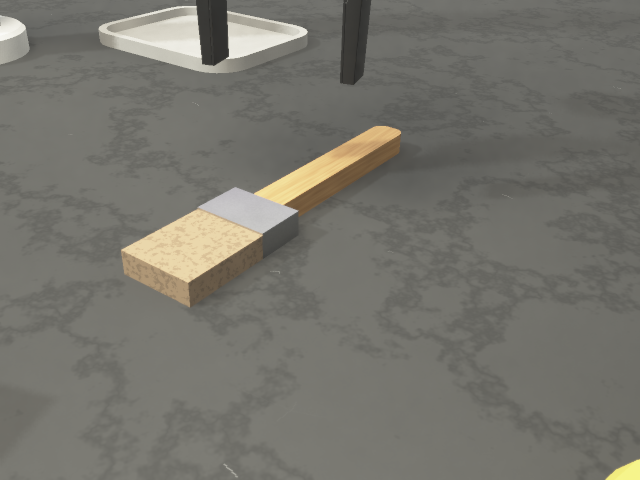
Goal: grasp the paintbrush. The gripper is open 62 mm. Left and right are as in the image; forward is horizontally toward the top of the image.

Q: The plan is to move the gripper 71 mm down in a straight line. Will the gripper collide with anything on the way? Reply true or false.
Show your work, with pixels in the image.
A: Path of the gripper's tip: [281, 69] to [282, 203]
Height above the table: 66 mm to -5 mm
After 67 mm, a finger hits the table at [345, 199].
Answer: true
